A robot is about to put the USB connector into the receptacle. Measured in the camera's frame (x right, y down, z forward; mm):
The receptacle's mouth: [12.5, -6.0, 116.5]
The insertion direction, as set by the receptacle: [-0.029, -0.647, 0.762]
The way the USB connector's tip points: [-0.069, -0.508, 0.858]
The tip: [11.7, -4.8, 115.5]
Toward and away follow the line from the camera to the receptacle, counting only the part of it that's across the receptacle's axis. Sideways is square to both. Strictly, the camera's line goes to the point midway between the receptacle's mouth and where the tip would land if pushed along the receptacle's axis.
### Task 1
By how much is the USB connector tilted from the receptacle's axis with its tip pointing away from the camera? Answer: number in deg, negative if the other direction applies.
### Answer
9

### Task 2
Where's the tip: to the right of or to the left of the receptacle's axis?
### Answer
Left

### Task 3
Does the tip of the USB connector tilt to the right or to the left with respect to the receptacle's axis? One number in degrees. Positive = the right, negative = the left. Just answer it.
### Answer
-4
